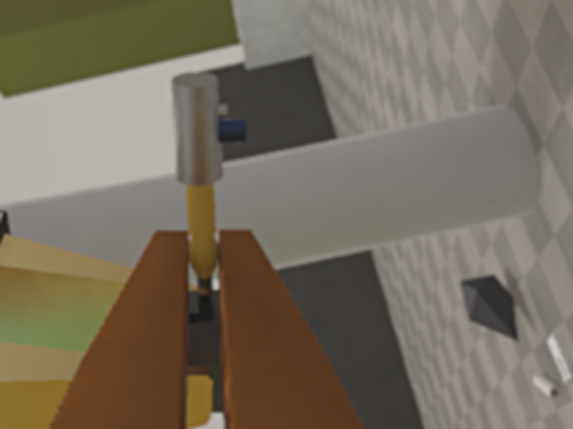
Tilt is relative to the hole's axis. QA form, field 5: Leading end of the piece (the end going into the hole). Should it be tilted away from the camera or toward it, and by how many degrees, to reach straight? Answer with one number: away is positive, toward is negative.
2°
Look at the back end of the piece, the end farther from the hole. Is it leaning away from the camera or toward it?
Away
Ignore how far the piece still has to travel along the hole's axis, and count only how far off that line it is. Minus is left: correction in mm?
-3.0 mm
